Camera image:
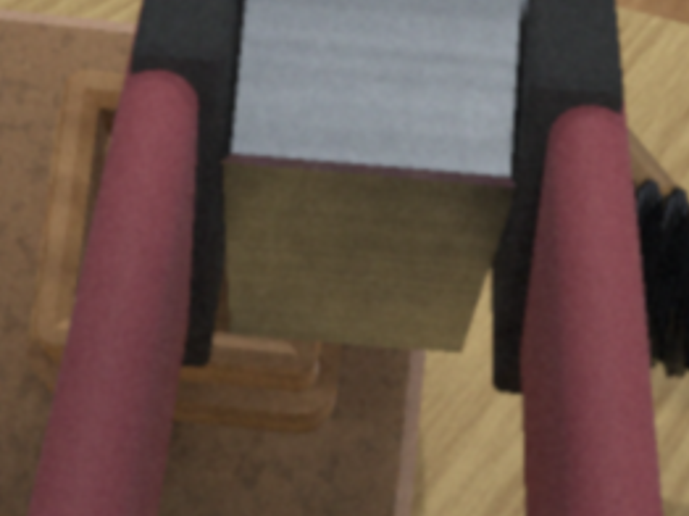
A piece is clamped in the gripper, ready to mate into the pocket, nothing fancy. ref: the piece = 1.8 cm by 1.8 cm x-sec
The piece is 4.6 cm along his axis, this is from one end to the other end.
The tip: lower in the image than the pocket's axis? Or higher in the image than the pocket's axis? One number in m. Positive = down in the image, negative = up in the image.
0.0055
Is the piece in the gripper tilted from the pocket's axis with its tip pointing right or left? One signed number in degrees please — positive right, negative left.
-0.8
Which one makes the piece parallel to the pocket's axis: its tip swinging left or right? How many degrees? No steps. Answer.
0.8 degrees right
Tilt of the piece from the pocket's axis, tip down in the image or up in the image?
Down
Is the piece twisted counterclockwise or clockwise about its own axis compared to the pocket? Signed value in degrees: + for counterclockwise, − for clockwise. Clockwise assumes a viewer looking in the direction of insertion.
1.4
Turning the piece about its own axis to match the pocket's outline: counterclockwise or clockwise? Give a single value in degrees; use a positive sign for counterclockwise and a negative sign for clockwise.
-1.4
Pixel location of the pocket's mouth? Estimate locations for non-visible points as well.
[190, 219]
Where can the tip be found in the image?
[354, 233]
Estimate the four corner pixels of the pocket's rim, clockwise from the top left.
[97, 104], [307, 126], [284, 337], [70, 313]
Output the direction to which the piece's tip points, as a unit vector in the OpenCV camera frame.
[-0.02, 0.32, 0.95]
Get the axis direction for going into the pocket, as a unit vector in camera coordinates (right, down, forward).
[0.00, 0.22, 0.97]
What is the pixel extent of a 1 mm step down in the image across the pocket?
11.1
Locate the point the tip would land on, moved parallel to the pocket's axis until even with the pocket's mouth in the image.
[348, 281]
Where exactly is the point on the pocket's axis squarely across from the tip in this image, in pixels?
[177, 165]
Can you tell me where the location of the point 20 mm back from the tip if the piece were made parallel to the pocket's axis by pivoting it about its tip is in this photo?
[360, 187]
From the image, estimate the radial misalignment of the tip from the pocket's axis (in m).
0.0151
